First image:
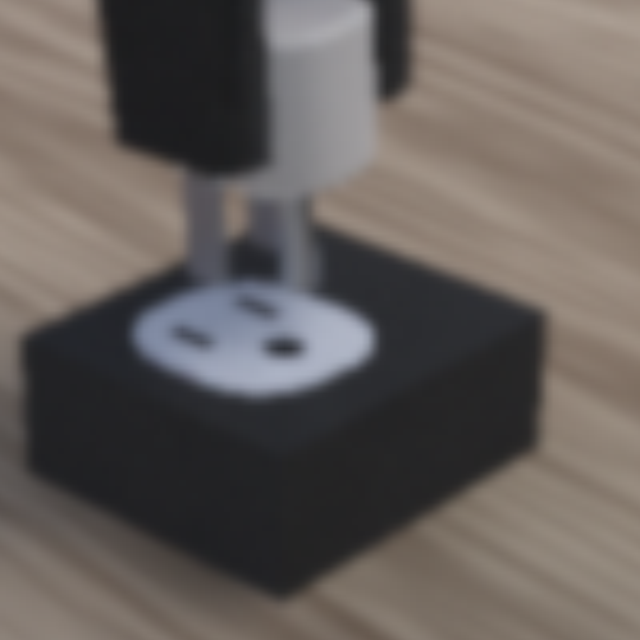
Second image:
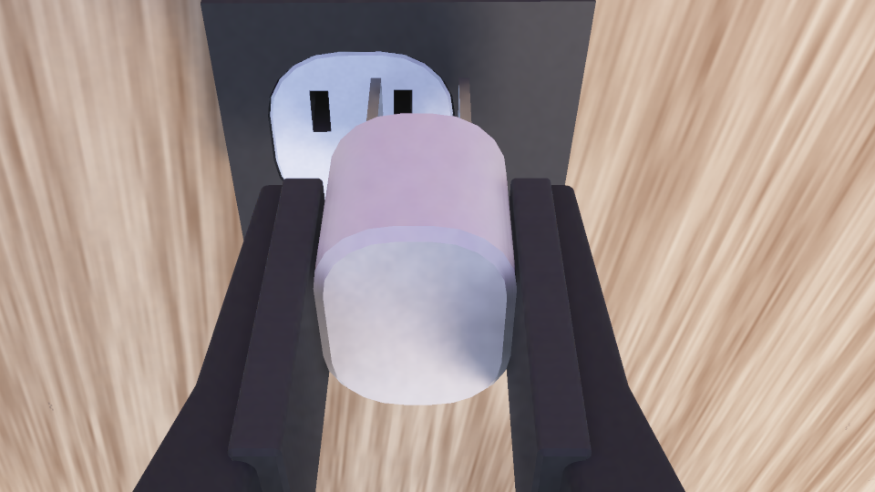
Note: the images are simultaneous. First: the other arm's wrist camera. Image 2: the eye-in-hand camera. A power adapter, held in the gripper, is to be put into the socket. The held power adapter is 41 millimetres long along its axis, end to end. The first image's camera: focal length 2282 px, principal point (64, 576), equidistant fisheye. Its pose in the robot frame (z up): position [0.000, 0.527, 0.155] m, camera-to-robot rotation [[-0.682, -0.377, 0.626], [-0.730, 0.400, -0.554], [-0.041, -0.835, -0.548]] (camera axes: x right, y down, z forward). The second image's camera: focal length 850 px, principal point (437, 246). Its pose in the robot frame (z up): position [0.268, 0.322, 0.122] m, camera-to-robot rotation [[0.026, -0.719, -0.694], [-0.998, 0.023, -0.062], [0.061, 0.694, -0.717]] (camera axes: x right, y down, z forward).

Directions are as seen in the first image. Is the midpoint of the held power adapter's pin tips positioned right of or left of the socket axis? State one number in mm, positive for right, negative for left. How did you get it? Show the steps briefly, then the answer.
Tip at (266, 275), socket at (252, 333)
Gap along the axis ≈ 3.9 mm
Pushed straight in, it lands at (266, 300)
Its miss has a component of 14.5 px right
Scale that way ≈ 7.28 px/mm
Offset = 14.5 / 7.28 = 2.0 mm
So: 2.0

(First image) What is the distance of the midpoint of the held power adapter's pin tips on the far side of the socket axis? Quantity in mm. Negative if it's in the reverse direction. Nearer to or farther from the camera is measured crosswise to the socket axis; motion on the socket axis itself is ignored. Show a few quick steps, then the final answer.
The first image: tip at (266, 275), socket at (252, 333)
The second image: tip at (420, 123), socket at (363, 138)
Let g be the gap along the axis, d the offset away from the first image's camera, and s the offset to the right in the first image
s ≈ 2.0 mm
In the first image it looks 8.2 mm out along the axis: 0.89 g + 0.46 d = 8.2
In the second image it looks -2.3 mm out along the axis: 0.6 g - 0.56 d + 0.57 s = -2.3
Solving: g = 3.9 mm, d = 10.3 mm
So: 10.3

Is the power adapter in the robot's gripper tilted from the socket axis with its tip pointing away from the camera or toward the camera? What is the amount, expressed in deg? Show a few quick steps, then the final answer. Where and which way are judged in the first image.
If it were straight, the power adapter would be seen about 64° from end-on
It's seen about 62° from end-on
Its tail end leans 64 - 62 = 2° toward the camera, so its tip points away from the camera
So: Away, 2°
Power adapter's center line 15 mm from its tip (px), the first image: (262, 177)
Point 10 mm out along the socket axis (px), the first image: (252, 267)
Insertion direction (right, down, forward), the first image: [0.04, 0.84, 0.55]
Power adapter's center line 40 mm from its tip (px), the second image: (416, 323)
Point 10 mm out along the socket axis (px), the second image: (362, 178)
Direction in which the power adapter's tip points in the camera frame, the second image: [0.00, -0.69, 0.72]
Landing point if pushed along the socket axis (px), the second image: (419, 108)

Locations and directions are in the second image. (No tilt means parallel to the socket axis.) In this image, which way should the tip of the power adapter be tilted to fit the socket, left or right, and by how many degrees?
Left, 3 degrees
